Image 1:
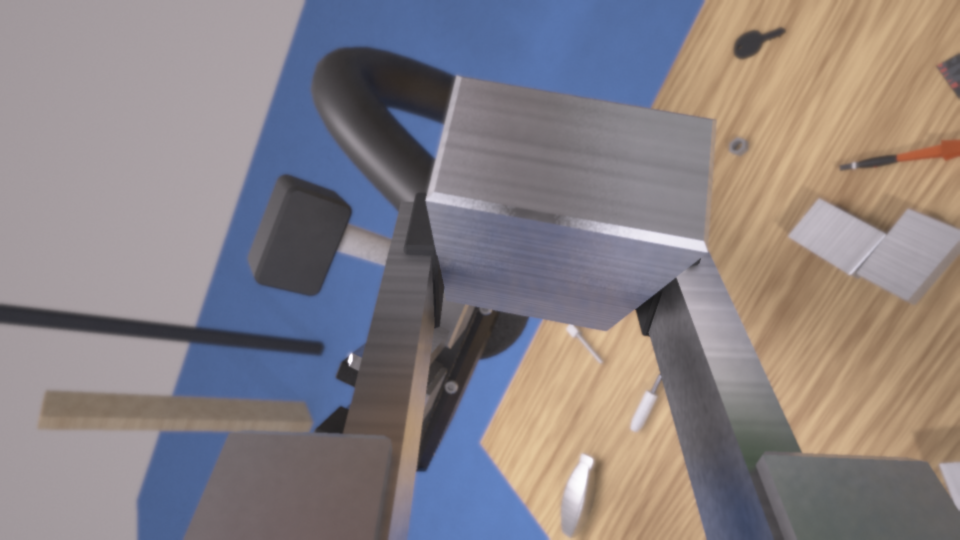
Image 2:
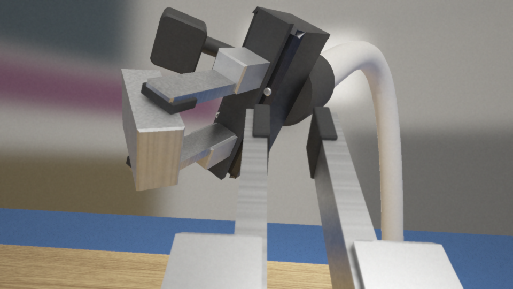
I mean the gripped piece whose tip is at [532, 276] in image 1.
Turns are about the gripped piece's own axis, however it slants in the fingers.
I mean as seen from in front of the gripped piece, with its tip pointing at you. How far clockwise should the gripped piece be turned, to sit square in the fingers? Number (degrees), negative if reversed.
9

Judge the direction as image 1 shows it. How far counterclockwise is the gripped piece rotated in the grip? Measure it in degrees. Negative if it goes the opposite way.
-9

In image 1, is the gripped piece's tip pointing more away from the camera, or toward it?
Away

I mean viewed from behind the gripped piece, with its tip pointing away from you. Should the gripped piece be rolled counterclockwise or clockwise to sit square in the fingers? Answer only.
Counterclockwise

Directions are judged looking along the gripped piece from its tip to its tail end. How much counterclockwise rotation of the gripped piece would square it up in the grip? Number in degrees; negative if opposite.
-9
